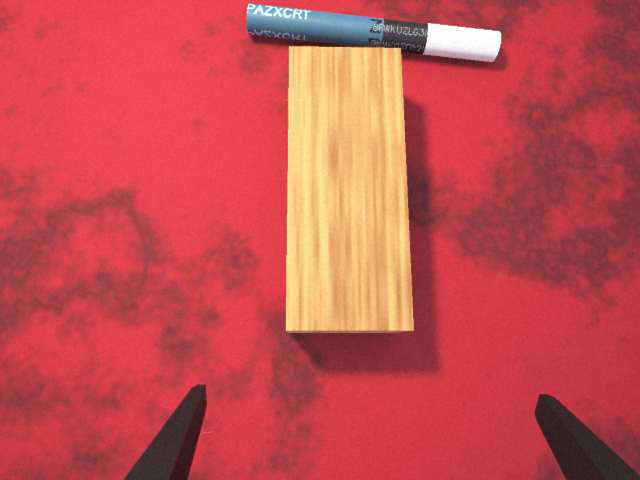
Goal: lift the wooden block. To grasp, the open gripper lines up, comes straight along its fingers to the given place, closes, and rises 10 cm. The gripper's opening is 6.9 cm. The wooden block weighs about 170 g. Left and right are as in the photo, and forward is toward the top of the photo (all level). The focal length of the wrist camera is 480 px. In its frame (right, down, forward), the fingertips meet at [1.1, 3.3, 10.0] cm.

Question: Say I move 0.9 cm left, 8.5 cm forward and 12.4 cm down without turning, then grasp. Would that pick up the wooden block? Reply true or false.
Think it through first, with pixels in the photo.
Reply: Open fingertips: [246, 191] and [384, 196]
Their height above the table: 1.8 cm
Way in: a finger hits the wooden block at [395, 219].
Answer: false

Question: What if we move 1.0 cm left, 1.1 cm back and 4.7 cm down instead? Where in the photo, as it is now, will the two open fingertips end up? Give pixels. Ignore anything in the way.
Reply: [202, 417] and [432, 423]

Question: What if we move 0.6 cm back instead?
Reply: [204, 422] and [539, 431]
